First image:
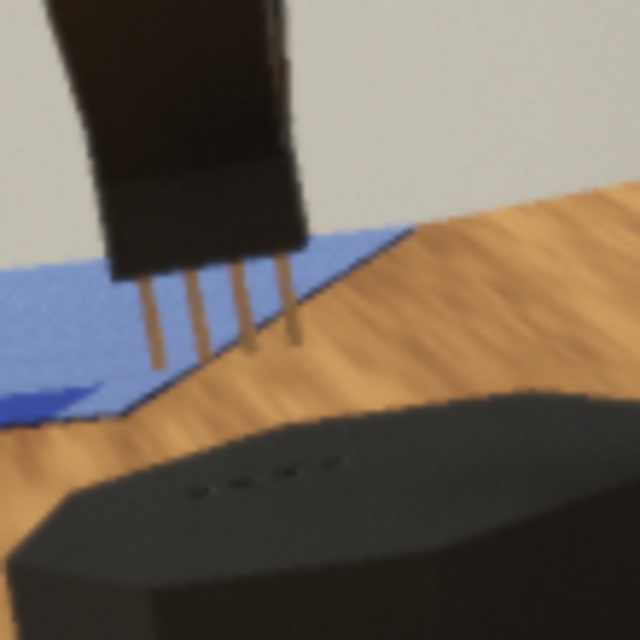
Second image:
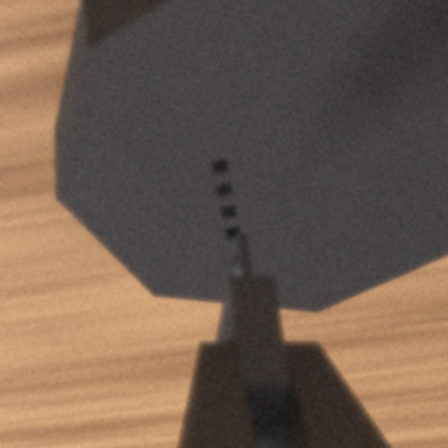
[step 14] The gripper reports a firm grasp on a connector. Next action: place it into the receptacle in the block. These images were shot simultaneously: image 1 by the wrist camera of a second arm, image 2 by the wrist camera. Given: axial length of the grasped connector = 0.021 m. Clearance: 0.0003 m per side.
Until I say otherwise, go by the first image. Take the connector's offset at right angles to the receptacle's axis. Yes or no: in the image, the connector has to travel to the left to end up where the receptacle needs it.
No
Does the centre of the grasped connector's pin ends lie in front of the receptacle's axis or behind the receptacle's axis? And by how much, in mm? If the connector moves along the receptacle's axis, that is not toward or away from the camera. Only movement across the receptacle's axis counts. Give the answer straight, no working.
Behind, 0.4 mm
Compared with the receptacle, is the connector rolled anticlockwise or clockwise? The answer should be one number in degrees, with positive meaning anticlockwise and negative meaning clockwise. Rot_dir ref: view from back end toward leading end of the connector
-16
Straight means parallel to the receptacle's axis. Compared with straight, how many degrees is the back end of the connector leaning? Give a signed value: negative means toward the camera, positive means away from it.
+2°
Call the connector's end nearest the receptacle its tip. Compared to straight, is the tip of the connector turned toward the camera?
Yes
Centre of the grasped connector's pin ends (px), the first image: (228, 357)
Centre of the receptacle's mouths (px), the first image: (266, 477)
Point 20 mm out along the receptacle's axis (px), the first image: (222, 222)
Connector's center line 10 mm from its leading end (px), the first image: (205, 228)
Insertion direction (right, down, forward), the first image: [0.15, 0.98, 0.12]
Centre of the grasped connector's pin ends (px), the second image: (234, 271)
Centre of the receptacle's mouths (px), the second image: (227, 201)
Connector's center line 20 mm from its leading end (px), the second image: (252, 423)
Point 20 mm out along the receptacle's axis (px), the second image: (249, 337)
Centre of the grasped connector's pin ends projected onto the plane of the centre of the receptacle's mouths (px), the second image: (224, 209)
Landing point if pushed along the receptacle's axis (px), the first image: (249, 479)
